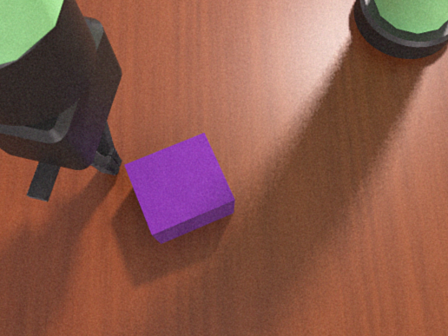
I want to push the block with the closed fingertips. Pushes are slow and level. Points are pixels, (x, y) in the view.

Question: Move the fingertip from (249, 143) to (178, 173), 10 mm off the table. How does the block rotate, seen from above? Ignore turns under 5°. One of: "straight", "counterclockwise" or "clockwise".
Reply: counterclockwise
